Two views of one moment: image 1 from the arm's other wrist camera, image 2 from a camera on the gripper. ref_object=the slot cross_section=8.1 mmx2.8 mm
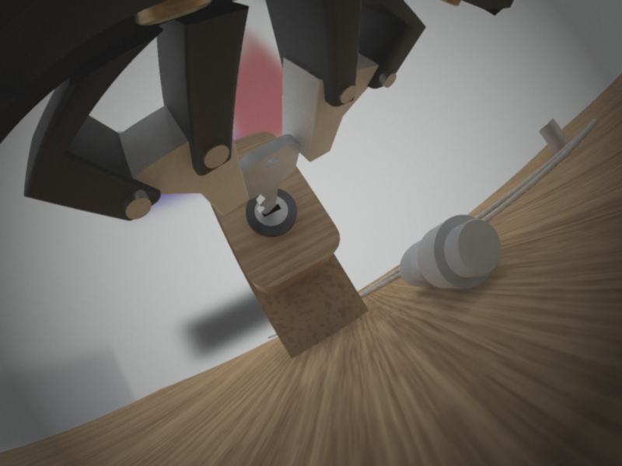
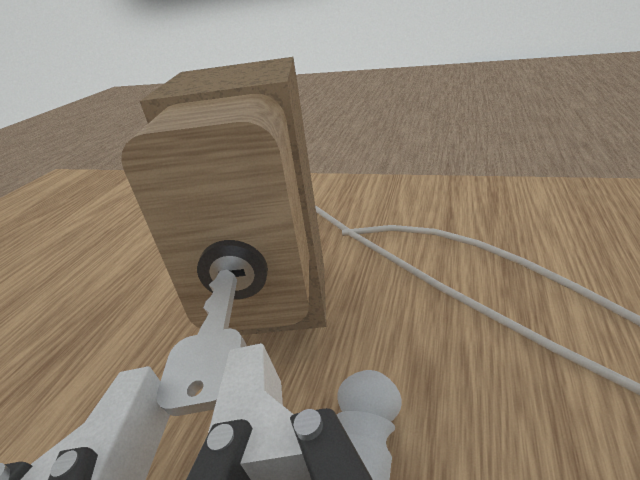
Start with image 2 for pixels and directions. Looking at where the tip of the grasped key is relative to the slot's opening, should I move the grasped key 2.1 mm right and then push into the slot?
No. Swing the grasped key's rear end 3° left and 4° towards the camera, pivoting on its tip. Roll it 8° clockwise, as seen from its rear end. Then make that move, and guide it straight in.

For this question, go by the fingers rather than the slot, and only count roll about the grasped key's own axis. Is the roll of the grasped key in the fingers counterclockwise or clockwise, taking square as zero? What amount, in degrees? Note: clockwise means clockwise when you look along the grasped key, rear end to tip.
0°
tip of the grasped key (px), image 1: (266, 210)
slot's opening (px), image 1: (271, 210)
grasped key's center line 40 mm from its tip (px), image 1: (267, 156)
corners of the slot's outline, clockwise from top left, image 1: (261, 211), (278, 203), (281, 208), (264, 217)
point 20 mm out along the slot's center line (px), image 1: (270, 185)
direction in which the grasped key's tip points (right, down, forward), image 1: [-0.18, 0.26, 0.95]
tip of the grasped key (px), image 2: (225, 273)
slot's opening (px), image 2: (232, 273)
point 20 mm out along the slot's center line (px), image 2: (219, 320)
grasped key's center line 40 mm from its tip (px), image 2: (198, 394)
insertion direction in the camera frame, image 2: [-0.01, -0.56, 0.83]
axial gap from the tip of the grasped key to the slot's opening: 0.3 mm
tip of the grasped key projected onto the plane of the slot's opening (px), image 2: (225, 272)
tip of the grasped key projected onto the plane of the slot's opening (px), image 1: (266, 210)

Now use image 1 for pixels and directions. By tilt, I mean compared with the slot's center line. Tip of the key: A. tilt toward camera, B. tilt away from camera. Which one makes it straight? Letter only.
A

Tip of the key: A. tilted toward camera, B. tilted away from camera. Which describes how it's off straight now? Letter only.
B
